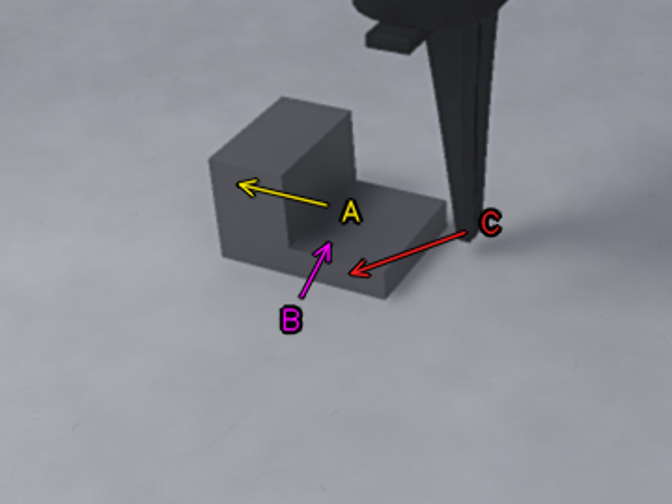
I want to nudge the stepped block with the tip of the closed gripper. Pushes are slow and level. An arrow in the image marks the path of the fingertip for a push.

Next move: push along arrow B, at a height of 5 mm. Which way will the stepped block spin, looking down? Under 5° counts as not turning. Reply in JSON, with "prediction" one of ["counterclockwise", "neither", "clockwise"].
{"prediction": "counterclockwise"}
